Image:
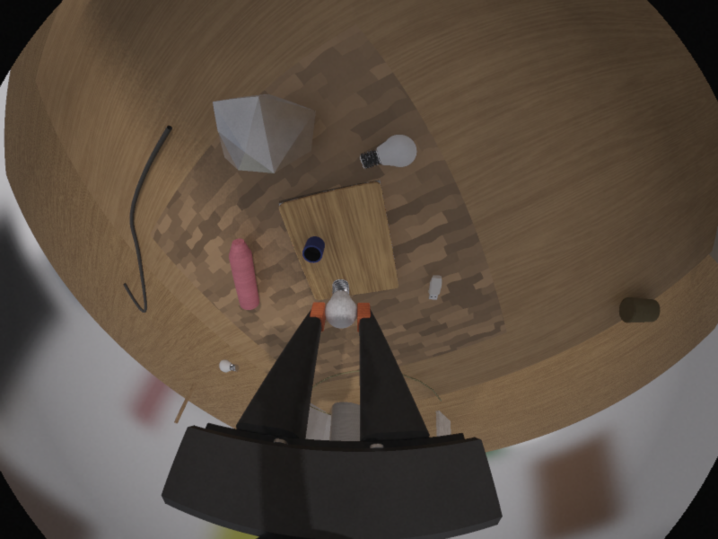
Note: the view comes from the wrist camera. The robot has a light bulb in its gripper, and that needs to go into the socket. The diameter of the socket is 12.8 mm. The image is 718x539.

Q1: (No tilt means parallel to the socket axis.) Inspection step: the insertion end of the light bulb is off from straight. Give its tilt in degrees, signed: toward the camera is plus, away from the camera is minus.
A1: 6°
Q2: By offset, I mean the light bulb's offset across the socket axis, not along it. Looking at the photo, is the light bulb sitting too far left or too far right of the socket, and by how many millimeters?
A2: Too far right, 25.2 mm
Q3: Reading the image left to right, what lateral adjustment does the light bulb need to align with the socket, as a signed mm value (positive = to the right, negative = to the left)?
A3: -25.2 mm
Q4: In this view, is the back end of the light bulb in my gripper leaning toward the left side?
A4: No
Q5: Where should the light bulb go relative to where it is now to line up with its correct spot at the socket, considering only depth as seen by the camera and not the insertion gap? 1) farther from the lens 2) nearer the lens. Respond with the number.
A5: 2
